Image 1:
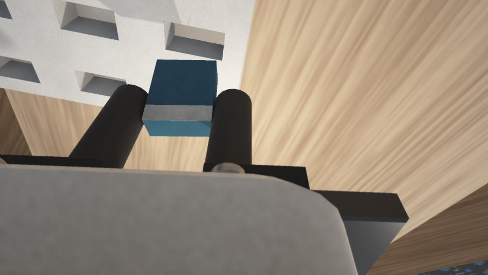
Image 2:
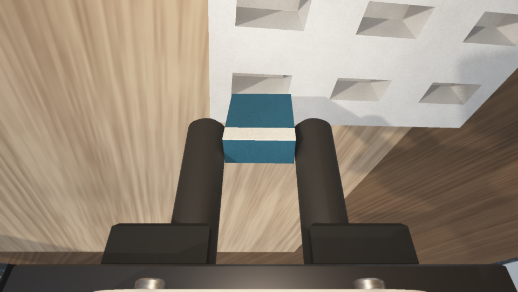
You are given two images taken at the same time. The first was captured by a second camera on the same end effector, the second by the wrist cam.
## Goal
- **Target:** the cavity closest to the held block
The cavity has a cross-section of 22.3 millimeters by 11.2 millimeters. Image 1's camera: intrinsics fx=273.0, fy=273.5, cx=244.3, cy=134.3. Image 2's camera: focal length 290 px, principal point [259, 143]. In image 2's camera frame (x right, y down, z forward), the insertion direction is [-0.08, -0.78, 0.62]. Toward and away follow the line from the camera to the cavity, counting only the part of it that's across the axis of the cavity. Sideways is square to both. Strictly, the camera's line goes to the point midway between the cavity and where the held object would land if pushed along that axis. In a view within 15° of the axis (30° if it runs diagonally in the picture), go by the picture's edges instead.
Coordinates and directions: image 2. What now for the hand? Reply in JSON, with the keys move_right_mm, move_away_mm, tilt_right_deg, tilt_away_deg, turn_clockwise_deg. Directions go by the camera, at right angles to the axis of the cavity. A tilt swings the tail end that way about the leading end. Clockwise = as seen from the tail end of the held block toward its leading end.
{"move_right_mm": 0.7, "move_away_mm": 3.5, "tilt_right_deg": 5, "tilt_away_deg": 13, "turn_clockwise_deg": 7}
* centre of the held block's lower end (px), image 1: [188, 69]
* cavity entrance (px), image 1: [194, 41]
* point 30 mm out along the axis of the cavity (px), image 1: [170, 87]
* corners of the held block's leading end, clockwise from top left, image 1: [157, 59], [216, 60], [217, 78], [162, 77]
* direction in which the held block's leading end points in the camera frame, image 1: [0.00, -0.84, 0.55]
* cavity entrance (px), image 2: [261, 86]
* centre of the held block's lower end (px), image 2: [261, 104]
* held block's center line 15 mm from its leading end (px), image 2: [260, 130]
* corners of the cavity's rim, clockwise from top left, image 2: [232, 72], [292, 75], [286, 98], [231, 96]
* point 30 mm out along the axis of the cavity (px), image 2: [268, 148]
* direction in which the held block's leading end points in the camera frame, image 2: [0.03, -0.62, 0.78]
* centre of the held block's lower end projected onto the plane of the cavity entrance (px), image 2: [258, 79]
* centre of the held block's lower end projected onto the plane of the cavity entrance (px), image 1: [197, 50]
